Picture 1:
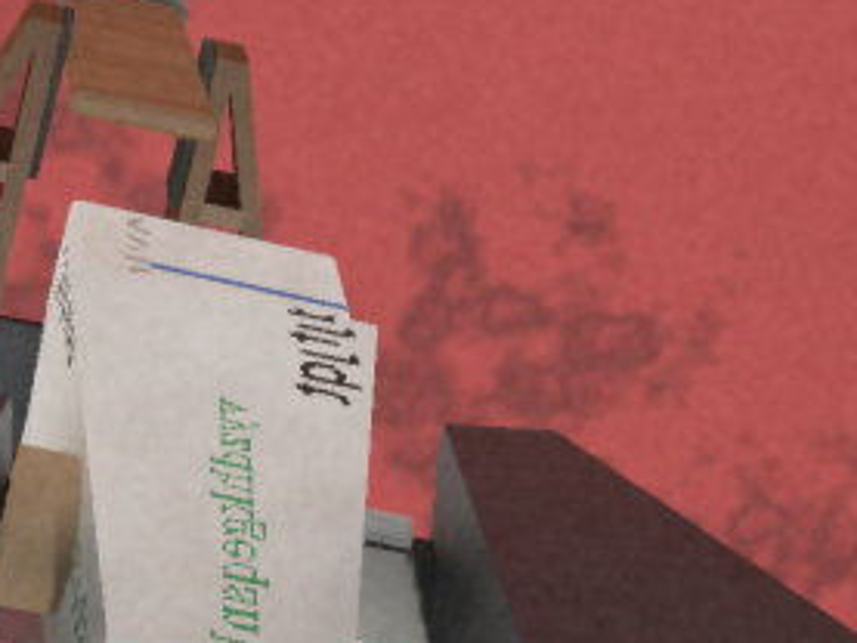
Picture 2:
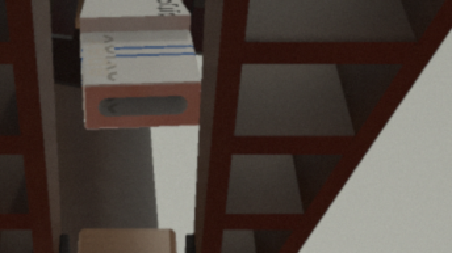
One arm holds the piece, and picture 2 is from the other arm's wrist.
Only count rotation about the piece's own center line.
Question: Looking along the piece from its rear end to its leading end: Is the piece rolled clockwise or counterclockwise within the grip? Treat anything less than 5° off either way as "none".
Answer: Clockwise
